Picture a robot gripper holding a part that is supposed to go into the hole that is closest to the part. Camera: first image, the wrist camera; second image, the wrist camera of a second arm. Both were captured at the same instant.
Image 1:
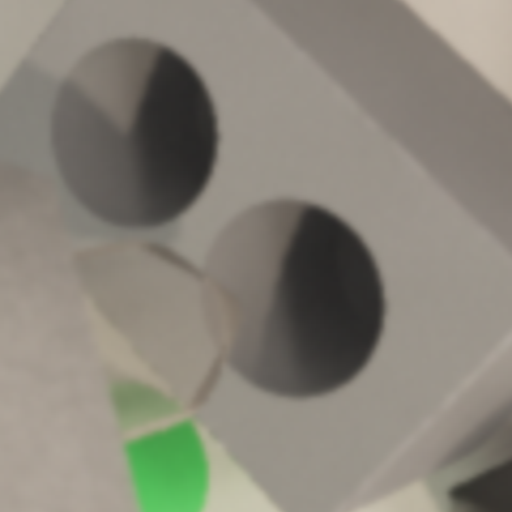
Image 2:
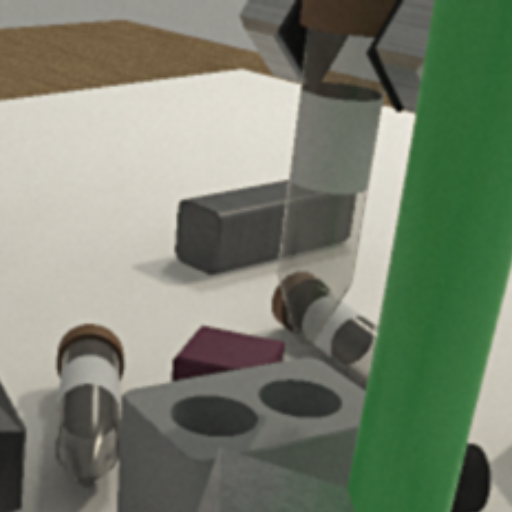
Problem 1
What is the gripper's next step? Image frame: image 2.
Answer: It's lined up and straight, so slide it straight in.
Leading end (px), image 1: (221, 311)
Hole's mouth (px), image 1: (290, 298)
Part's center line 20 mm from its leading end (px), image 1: (116, 341)
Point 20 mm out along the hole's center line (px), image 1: (196, 326)
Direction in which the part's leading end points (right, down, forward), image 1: [0.63, -0.09, 0.77]
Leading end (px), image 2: (305, 340)
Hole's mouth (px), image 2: (300, 398)
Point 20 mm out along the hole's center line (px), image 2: (311, 322)
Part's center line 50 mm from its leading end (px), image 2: (337, 122)
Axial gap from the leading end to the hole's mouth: 15 mm
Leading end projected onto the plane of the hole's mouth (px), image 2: (297, 397)
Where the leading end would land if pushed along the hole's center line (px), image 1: (290, 291)
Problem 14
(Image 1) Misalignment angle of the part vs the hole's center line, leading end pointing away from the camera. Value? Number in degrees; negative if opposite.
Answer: 0
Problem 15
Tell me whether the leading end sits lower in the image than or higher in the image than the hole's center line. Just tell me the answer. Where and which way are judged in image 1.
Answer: Higher
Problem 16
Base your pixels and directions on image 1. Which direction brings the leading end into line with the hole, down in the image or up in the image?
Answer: Down
